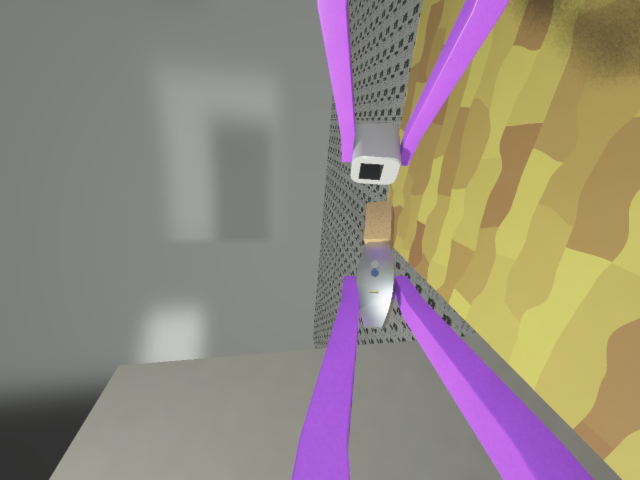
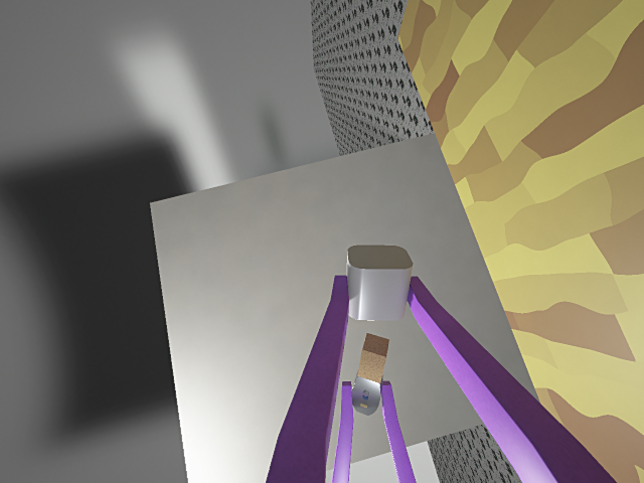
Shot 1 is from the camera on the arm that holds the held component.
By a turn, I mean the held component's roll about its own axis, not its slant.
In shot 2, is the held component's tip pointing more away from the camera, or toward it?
toward
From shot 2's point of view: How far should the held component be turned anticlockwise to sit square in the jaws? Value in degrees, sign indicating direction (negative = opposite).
17
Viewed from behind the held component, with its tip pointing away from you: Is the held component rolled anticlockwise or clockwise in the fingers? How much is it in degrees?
anticlockwise, 17°
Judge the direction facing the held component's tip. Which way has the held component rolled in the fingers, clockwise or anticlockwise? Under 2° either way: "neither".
clockwise
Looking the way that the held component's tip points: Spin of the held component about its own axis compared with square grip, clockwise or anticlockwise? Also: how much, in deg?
anticlockwise, 17°
